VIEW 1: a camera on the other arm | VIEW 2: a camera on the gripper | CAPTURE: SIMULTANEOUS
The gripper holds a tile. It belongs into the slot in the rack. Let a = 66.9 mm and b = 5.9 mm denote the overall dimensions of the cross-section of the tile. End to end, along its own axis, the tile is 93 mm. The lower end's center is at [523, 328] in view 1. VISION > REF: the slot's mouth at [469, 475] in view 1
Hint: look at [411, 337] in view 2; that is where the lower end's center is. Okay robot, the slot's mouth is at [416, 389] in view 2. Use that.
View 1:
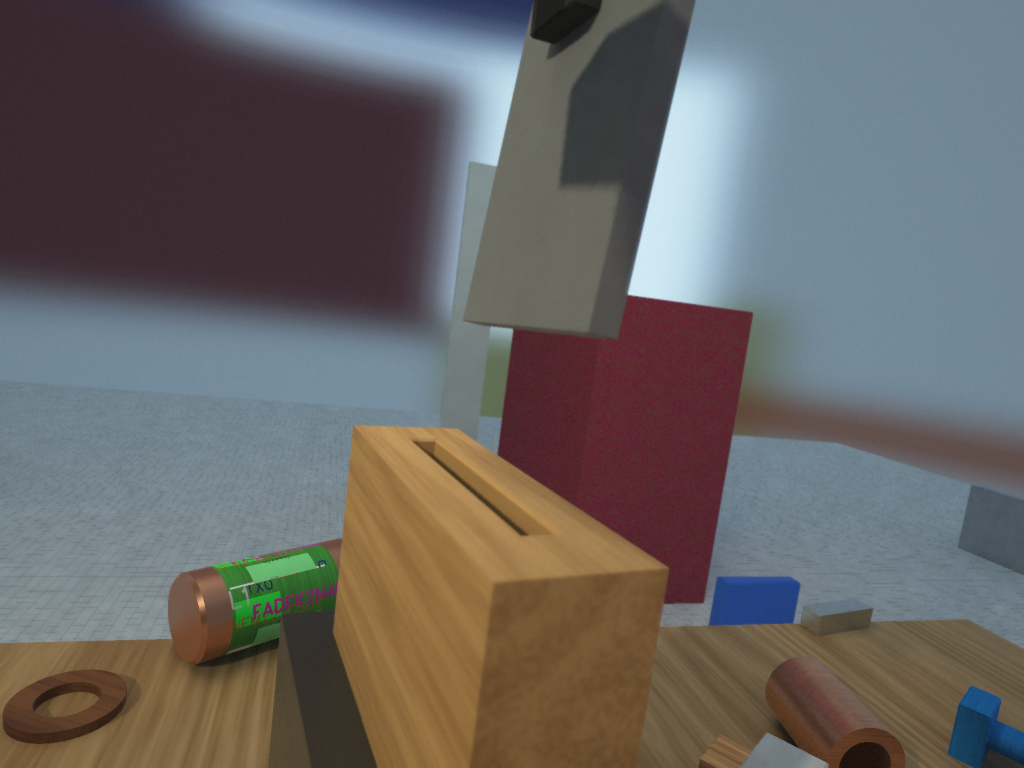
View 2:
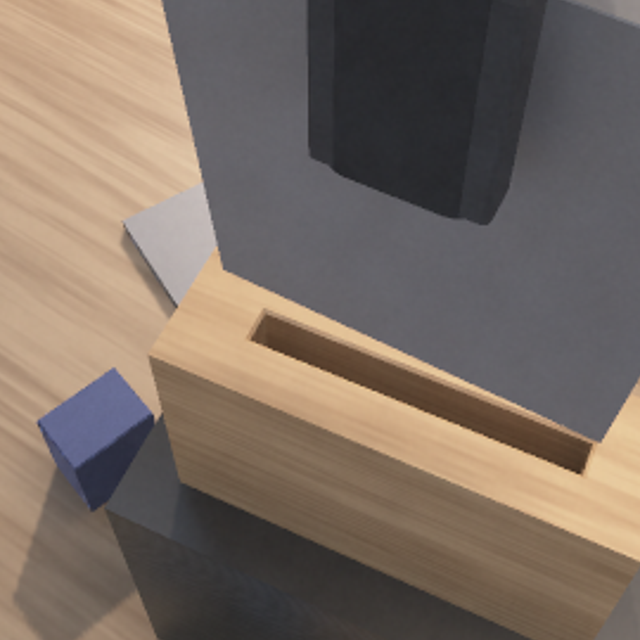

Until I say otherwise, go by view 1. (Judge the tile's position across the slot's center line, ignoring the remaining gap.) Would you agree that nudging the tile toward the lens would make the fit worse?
No
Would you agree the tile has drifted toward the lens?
No
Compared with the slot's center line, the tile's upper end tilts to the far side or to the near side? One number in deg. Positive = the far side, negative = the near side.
5
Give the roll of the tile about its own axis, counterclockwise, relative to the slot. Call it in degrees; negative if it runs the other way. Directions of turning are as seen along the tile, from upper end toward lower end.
-3
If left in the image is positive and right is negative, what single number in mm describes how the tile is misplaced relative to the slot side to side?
-8 mm
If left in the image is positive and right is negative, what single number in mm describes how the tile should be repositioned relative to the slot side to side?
+8 mm
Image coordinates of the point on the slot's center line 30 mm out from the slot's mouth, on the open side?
[485, 339]
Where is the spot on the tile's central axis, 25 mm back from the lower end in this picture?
[548, 216]
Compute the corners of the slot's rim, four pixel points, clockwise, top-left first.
[411, 438], [435, 439], [557, 532], [523, 534]
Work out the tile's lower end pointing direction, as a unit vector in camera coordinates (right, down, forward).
[-0.22, 0.97, 0.04]
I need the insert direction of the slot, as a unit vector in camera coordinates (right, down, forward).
[-0.13, 0.98, 0.12]
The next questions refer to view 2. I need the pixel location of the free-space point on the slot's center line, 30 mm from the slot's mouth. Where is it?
[427, 305]
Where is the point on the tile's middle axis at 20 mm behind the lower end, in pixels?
[417, 284]
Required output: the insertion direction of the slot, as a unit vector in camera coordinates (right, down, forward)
[-0.02, 0.62, 0.78]
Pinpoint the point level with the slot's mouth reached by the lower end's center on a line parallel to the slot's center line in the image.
[400, 428]
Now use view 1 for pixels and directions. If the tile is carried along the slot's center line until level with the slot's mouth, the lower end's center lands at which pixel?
[504, 475]
